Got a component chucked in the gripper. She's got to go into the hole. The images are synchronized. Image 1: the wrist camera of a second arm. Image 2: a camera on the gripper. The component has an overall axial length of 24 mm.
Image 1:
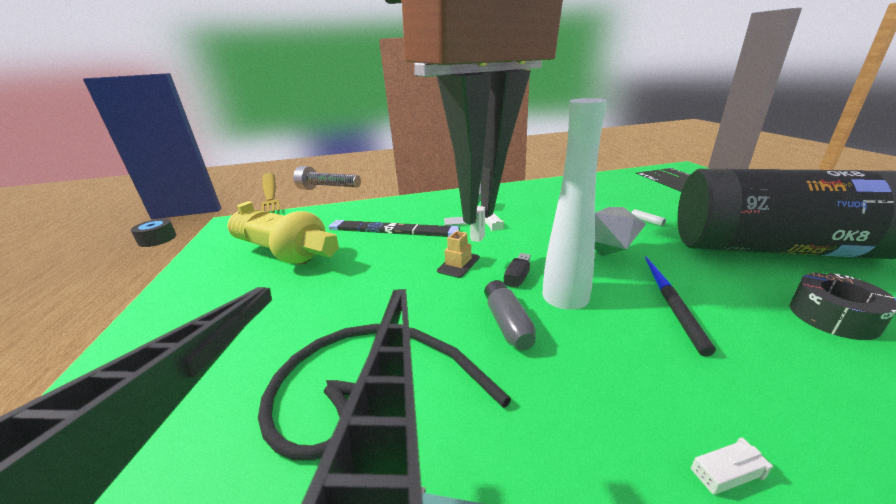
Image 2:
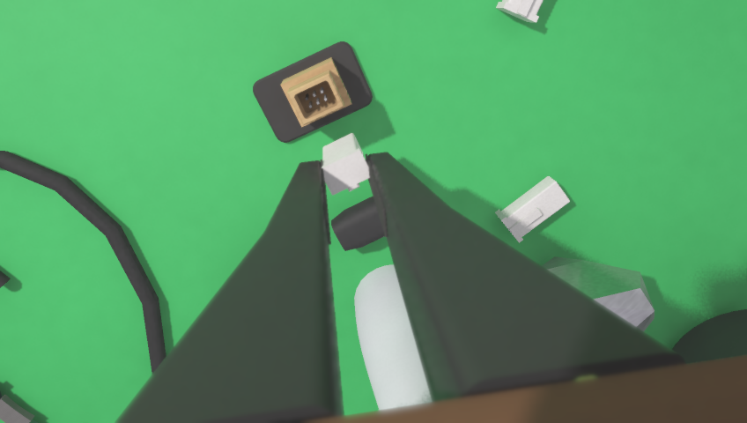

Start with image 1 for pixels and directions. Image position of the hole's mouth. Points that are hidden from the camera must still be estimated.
(457, 235)
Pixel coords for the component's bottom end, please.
(477, 238)
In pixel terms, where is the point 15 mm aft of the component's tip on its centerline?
(477, 220)
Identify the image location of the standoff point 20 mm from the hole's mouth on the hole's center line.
(456, 211)
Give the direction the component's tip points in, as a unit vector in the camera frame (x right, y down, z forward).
[0.05, 0.88, 0.47]
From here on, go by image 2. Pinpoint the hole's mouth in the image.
(316, 100)
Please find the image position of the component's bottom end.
(342, 150)
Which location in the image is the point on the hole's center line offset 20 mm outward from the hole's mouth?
(315, 112)
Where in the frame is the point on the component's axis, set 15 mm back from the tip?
(344, 163)
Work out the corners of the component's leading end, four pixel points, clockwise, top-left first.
(321, 147), (353, 132), (363, 153), (333, 168)
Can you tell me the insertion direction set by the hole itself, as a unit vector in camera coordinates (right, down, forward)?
[-0.08, -0.35, 0.93]
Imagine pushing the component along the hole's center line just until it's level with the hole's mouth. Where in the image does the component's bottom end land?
(342, 150)
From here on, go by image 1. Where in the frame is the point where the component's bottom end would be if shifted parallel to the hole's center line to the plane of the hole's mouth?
(477, 238)
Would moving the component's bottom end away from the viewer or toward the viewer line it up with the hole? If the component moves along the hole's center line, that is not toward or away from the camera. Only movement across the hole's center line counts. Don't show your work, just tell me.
Away
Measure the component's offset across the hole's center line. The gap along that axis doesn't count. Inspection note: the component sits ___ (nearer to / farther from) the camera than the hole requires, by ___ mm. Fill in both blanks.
Nearer to, 7.2 mm
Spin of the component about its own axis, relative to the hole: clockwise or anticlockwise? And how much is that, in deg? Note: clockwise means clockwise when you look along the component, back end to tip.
1.3 degrees anticlockwise
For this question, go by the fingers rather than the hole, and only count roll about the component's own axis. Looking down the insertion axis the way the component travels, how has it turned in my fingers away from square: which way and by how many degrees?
Counterclockwise, 19.7 degrees
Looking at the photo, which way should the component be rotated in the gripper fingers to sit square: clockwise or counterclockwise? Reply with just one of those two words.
clockwise
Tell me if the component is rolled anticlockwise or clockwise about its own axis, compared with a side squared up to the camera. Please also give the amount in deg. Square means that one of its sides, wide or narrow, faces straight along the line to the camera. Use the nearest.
Can't tell exactly from this view: probably between 29.0 degrees clockwise and 4.0 degrees anticlockwise. I'd look again from closer, or from another side.
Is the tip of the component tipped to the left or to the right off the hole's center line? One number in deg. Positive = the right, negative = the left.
0.0
